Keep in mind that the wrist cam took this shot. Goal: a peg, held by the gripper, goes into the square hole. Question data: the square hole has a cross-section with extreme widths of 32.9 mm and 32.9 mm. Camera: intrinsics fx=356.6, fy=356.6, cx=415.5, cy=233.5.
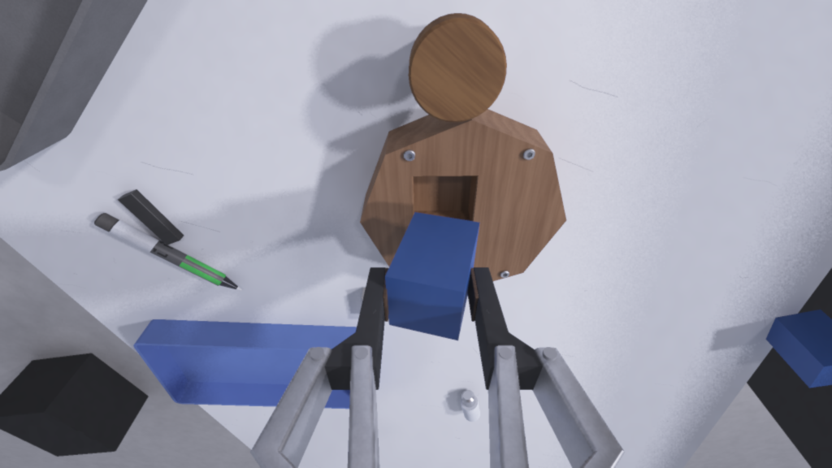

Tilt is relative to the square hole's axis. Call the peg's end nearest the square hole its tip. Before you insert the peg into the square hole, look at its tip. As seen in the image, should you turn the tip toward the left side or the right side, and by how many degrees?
The left side, 15 degrees
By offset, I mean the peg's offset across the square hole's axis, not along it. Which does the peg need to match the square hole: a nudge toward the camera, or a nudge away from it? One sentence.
It needs a nudge toward the camera.
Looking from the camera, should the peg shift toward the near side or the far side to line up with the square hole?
Near side
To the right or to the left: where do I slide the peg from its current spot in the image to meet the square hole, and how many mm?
To the right, 1 mm
